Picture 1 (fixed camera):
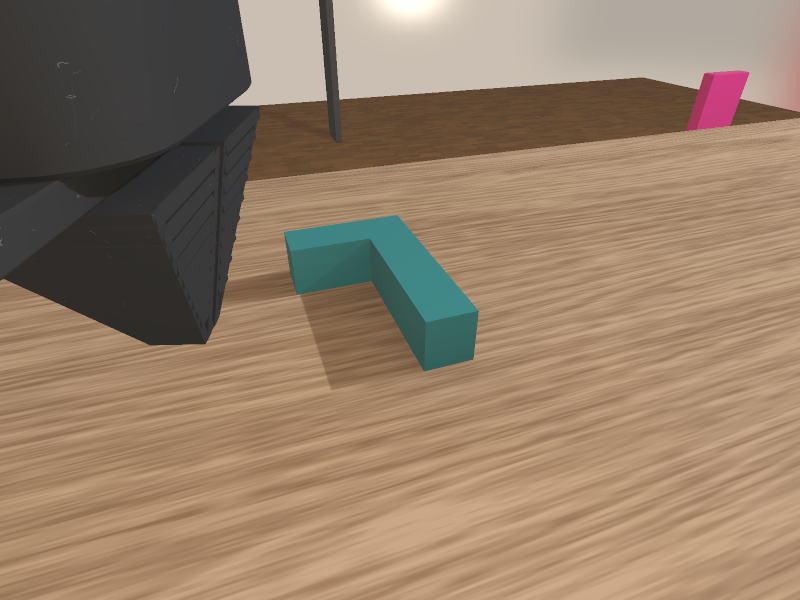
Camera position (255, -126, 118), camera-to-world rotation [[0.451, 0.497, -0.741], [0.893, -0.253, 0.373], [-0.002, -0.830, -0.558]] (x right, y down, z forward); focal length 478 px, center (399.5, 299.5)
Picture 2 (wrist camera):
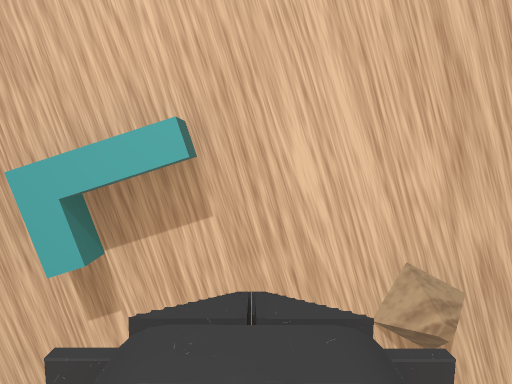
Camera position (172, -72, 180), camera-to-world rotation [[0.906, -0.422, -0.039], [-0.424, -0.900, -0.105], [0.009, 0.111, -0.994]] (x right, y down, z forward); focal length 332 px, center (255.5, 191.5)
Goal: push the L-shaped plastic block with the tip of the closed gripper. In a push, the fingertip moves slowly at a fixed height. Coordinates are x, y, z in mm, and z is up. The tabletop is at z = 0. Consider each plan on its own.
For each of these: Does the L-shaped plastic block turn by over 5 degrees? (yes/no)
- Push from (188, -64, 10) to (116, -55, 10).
no
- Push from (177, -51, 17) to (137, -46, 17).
no
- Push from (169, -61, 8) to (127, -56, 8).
no
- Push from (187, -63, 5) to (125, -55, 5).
no
